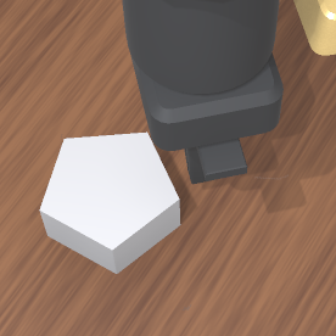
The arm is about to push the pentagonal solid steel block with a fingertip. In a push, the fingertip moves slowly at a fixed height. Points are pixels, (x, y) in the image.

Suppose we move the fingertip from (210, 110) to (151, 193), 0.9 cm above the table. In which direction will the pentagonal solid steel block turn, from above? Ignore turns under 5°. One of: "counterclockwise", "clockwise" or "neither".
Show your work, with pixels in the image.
In the image, it goes mostly down.
The center of mass is at (110, 198). Projected to the push's height, it's at (111, 202).
The push's line passes right of the center of mass.
Pushing down, right of the center of mass, turns it clockwise.
Answer: clockwise
